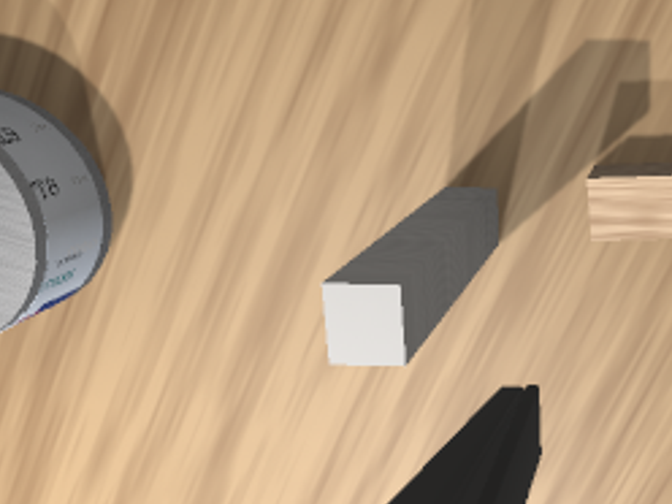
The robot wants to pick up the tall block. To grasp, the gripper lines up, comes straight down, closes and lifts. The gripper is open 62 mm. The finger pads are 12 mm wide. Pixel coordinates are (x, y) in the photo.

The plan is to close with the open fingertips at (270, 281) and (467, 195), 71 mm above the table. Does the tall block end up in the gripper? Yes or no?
No
